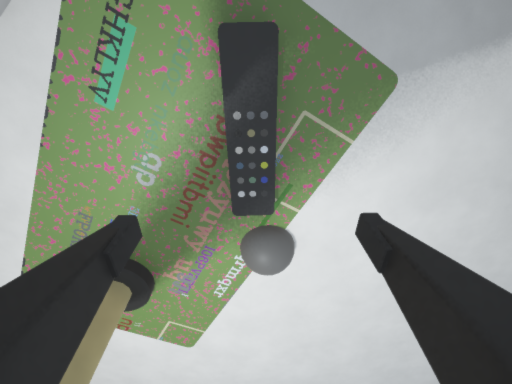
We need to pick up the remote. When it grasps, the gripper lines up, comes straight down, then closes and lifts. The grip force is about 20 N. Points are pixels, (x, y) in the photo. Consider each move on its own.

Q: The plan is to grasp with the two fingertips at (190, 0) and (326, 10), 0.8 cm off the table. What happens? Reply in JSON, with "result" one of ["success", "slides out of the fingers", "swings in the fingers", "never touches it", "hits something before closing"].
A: {"result": "never touches it"}

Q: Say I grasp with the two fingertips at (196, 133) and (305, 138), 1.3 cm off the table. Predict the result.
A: It's held firmly, and lifts cleanly.

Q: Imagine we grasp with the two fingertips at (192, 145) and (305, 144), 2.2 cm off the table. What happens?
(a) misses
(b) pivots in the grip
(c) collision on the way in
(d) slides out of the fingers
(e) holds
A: a
